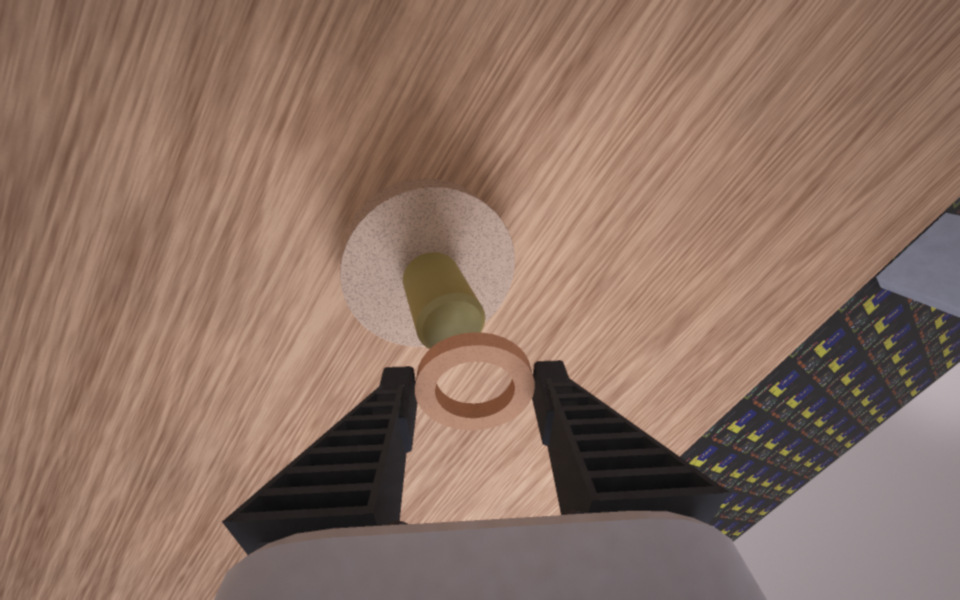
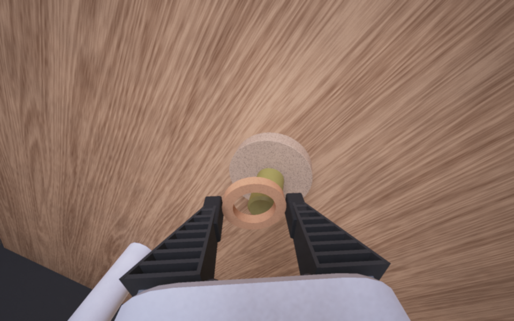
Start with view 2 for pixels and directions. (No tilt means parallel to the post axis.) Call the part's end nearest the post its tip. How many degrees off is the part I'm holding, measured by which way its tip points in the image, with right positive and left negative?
-14°

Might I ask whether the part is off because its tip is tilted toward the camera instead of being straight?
No

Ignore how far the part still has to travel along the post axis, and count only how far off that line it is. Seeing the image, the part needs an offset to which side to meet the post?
The right

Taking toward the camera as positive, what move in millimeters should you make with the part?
-16 mm
